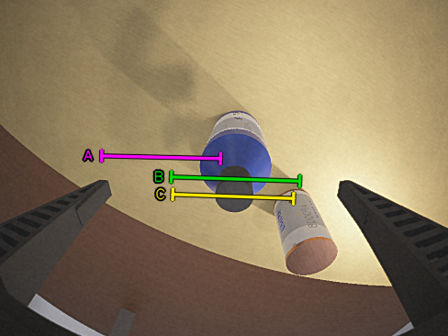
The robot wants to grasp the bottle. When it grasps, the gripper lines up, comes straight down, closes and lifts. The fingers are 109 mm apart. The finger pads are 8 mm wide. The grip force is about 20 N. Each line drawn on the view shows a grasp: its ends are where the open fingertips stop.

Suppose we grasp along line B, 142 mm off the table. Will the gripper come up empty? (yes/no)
no
